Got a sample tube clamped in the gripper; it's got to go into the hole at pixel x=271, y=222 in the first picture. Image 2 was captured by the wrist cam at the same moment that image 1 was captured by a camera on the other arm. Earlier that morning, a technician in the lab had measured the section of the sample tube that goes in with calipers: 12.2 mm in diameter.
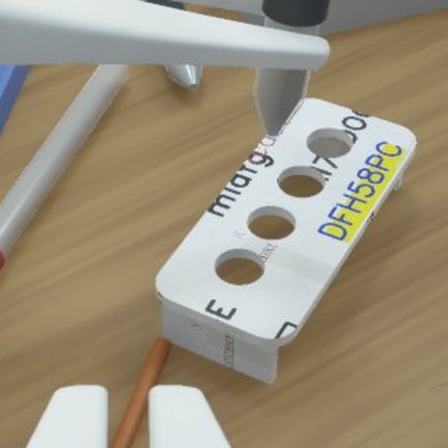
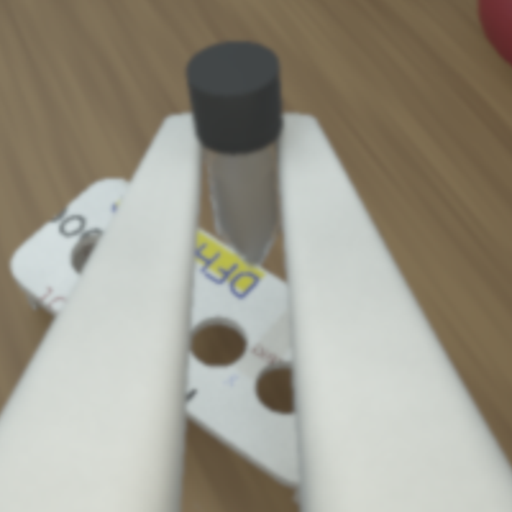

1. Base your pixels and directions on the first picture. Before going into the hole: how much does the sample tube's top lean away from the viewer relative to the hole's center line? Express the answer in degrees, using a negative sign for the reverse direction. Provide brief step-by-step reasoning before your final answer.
Leading end at (271,136)
30 mm back along its center line: (292,23)
If it were straight, that would be at (277,32)
The difference has a component of 10.6 px away from the viewer
At about 2.67 px/mm, that's 10.6 / 2.67 = 4.0 mm
Its top leans asin(4.0 / 30) = 8° that way, so its leading end points toward the viewer
Final answer: 8

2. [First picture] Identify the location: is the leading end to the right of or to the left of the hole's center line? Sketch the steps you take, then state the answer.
Leading end at (271,136), hole at (271,222)
Gap along the axis ≈ 36.0 mm
Pushed straight in, it lands at (265,241)
Its miss has a component of 5.0 px to the left
Scale that way ≈ 3.77 px/mm
Offset = 5.0 / 3.77 = 1.3 mm
Final answer: left

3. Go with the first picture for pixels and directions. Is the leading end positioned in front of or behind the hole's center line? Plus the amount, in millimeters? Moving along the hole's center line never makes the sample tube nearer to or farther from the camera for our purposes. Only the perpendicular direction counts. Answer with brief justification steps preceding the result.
The first picture: leading end at (271,136), hole at (271,222)
The second picture: leading end at (253,262), hole at (218,341)
Let g be the gap along the axis, d the offset away from the first picture's camera, and s the offset to the right in the first picture
s ≈ -1.3 mm
In the first picture it looks 20.7 mm out along the axis: 0.72 g + 0.7 d = 20.7
In the second picture it looks 6.6 mm across the axis (right is positive): -0.97 d + 0.25 s = 6.6
Solving: g = 35.7 mm, d = -7.1 mm
Final answer: in front, 7.1 mm
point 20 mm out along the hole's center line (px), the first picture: (275,166)
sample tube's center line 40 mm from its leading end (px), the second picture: (235,91)
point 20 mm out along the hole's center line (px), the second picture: (218,294)
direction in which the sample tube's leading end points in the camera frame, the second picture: [0.08, 0.81, 0.58]
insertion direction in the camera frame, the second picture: [-0.02, 0.73, 0.69]
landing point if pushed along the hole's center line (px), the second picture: (248,353)

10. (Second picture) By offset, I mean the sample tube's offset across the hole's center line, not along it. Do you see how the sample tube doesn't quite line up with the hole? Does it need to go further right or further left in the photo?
It needs to go further left.

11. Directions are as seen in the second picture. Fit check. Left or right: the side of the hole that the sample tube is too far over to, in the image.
Right

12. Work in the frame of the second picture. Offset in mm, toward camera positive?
2.8 mm

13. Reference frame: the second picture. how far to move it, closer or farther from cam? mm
farther, 2.8 mm
